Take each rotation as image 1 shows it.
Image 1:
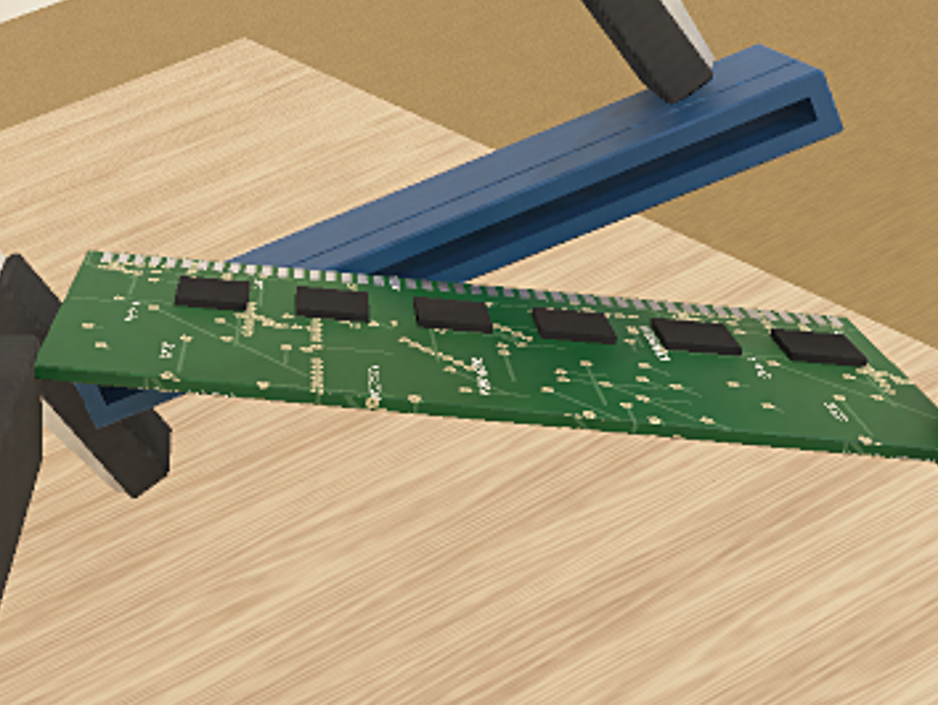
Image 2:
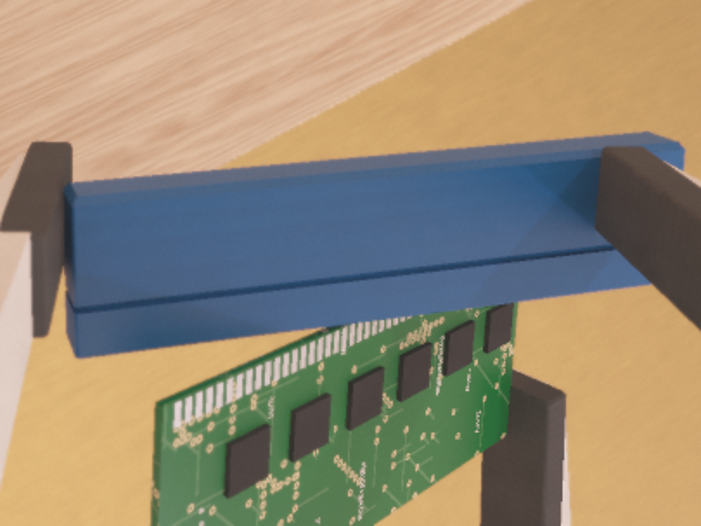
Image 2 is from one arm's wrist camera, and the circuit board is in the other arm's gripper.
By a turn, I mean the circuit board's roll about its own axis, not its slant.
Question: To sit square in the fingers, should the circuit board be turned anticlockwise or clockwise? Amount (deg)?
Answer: anticlockwise, 4°

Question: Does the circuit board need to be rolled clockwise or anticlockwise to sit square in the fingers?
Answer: anticlockwise

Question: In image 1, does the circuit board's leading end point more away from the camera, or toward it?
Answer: away
